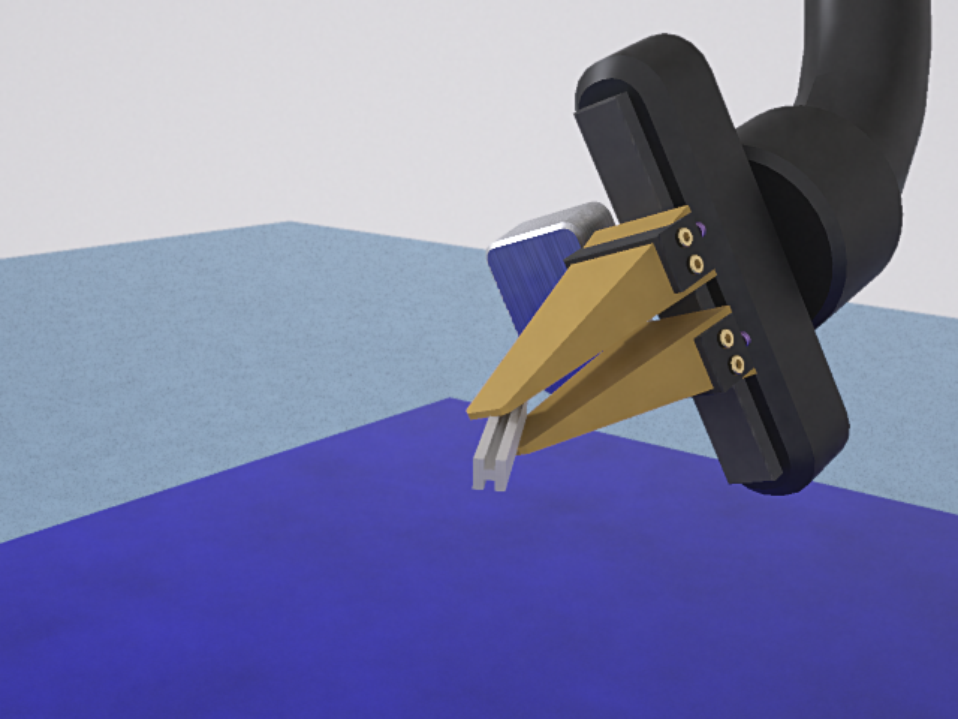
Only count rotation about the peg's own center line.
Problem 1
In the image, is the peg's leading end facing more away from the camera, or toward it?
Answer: toward
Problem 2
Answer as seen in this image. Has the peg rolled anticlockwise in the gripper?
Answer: no
